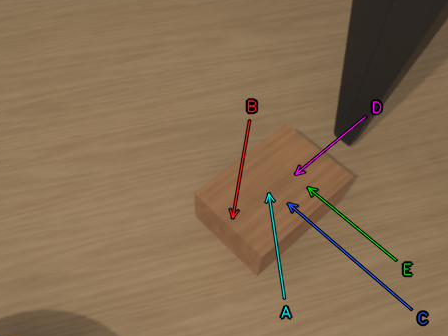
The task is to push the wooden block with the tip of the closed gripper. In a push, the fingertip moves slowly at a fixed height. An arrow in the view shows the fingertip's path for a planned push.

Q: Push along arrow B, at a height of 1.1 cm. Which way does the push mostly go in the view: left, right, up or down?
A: down

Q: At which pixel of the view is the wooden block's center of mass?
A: (271, 197)

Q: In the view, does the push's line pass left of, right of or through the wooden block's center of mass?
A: Left of it

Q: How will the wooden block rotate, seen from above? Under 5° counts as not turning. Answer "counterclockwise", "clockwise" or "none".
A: counterclockwise
